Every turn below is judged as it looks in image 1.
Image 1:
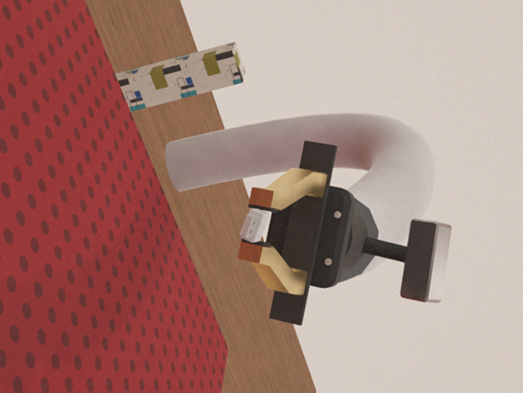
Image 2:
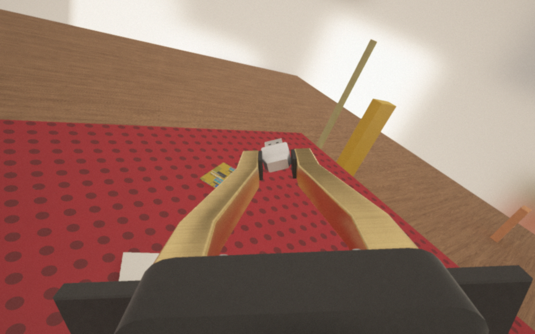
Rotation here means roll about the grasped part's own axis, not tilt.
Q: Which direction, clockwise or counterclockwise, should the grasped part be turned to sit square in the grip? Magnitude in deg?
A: 11° counterclockwise
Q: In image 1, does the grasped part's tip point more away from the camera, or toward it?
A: Toward
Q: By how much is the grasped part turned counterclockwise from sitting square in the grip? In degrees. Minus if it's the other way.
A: -11
